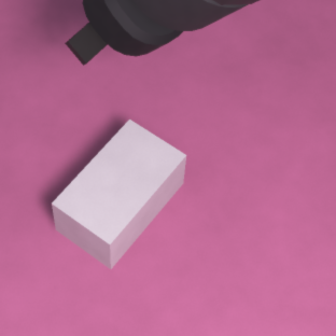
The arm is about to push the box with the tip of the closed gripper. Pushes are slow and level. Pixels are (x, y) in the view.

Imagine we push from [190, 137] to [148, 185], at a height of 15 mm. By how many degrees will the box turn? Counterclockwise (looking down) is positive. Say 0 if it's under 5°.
-21
